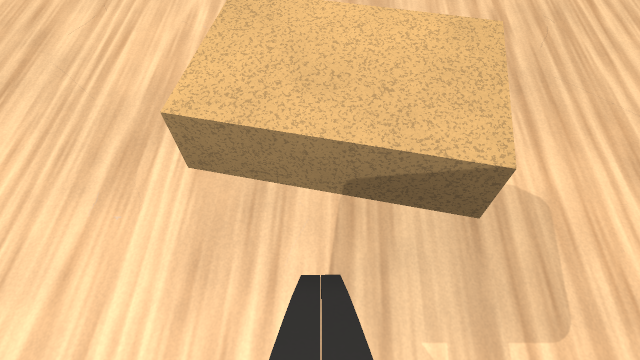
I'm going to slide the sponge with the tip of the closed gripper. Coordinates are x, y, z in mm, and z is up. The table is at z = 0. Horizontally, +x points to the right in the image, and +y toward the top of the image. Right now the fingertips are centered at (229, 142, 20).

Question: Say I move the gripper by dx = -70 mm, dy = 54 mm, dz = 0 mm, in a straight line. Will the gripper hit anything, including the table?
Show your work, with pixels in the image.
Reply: Path of the gripper's tip: (320, 283) to (88, 107)
Height above the table: 20 mm to 20 mm
Nothing is in the way.
Answer: No.

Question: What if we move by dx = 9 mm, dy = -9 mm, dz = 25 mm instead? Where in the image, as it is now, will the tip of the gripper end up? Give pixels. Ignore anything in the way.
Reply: (378, 290)

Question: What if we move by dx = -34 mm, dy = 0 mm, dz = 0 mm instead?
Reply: (167, 283)

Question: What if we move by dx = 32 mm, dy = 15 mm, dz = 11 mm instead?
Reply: (467, 197)
